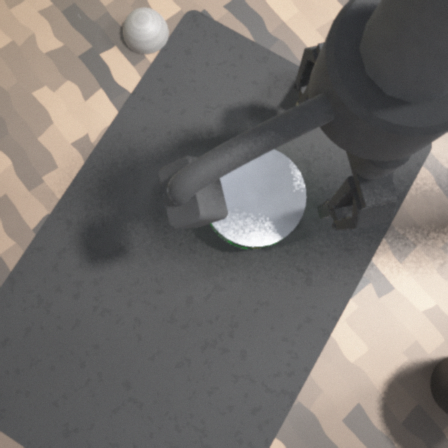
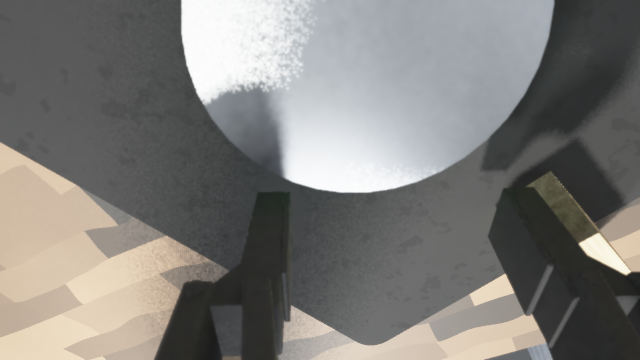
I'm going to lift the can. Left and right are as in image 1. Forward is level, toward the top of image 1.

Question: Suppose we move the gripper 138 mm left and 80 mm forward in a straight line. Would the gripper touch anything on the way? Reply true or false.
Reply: true
